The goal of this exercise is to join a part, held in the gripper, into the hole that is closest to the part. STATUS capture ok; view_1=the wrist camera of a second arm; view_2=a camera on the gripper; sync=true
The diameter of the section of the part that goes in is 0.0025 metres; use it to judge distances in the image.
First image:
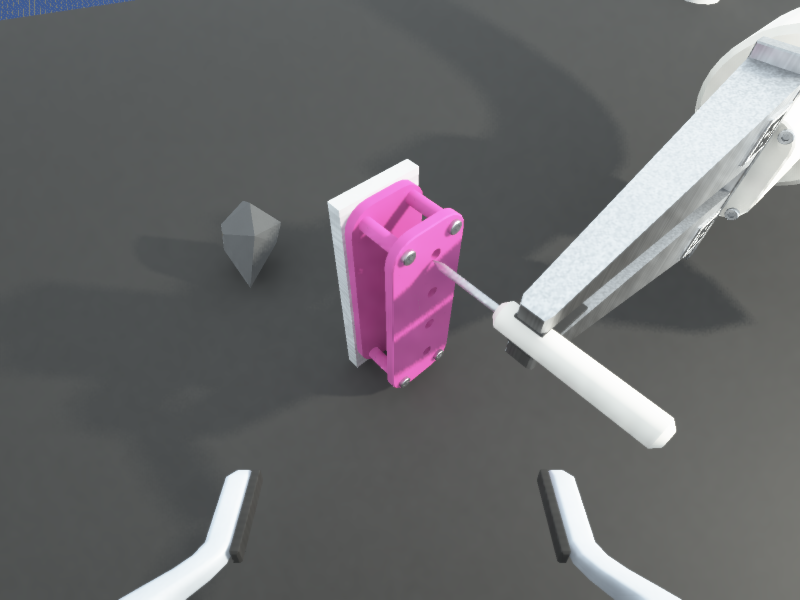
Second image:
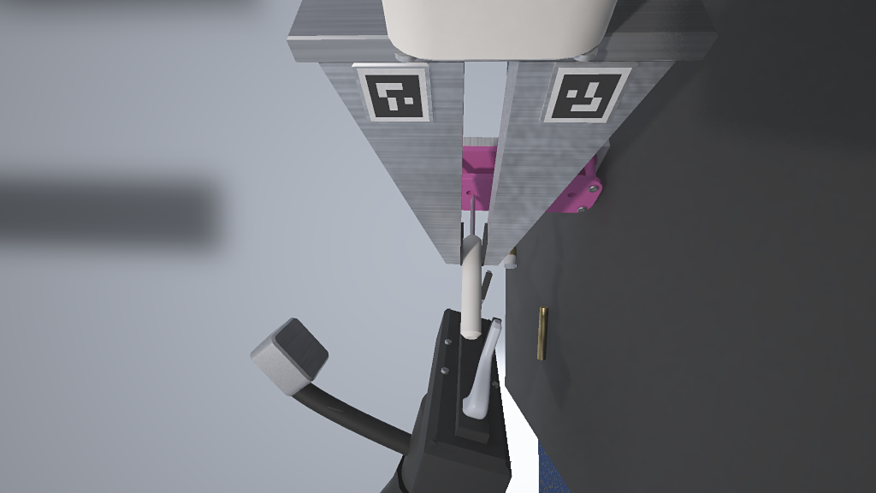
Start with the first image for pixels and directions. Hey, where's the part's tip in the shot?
x=432, y=260
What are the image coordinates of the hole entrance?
x=435, y=254
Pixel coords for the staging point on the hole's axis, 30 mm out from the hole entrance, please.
x=511, y=311
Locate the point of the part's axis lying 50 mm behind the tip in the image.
x=568, y=363
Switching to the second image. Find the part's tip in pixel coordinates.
x=473, y=194
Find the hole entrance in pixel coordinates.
x=470, y=192
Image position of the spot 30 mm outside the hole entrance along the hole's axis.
x=469, y=241
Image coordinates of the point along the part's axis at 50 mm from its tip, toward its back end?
x=471, y=279
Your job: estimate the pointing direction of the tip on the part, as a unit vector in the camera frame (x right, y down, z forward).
[0.06, -0.89, 0.46]
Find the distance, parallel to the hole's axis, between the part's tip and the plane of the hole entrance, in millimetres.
0.1 mm
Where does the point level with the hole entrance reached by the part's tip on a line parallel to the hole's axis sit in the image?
x=473, y=194
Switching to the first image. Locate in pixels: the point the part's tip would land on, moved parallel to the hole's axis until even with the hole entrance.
x=432, y=259
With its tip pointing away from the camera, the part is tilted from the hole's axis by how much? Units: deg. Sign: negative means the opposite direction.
0
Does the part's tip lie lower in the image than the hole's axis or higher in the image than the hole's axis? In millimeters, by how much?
Lower, 1.9 mm
